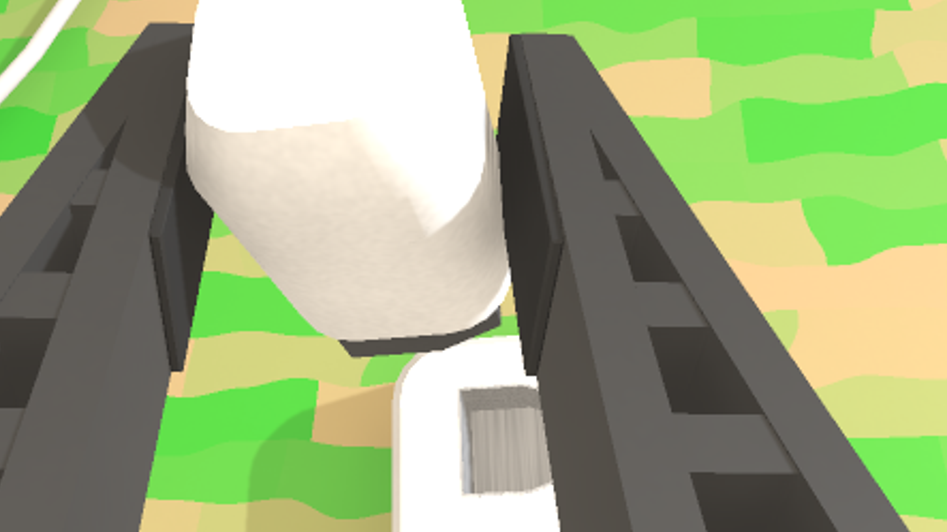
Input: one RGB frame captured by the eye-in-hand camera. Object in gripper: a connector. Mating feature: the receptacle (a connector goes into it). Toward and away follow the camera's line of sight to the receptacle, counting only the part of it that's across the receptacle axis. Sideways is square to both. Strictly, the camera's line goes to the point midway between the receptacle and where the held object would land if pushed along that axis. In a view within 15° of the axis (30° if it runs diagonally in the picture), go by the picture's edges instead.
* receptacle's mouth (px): [515, 437]
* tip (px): [425, 285]
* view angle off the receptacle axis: 15°
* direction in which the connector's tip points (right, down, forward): [0.20, 0.50, 0.85]
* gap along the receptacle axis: 50.7 mm
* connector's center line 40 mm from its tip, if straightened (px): [313, 56]
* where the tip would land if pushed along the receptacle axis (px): [490, 418]
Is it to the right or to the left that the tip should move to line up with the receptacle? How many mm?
right, 2.1 mm
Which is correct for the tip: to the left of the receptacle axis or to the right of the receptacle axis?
left
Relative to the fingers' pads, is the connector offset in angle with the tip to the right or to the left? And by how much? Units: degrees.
right, 15°
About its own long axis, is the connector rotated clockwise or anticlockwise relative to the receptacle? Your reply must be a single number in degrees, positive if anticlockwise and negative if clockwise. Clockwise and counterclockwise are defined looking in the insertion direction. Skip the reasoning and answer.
0
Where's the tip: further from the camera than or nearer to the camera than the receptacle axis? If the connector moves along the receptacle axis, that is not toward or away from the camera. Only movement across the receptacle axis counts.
further
